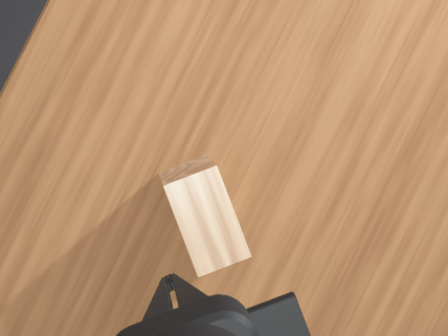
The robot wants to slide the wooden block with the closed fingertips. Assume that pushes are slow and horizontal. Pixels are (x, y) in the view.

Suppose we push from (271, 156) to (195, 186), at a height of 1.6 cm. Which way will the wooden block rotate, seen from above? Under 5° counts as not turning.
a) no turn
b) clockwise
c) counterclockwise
c

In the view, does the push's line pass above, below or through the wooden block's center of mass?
Above it

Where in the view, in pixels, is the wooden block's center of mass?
(202, 212)

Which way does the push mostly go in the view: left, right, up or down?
left
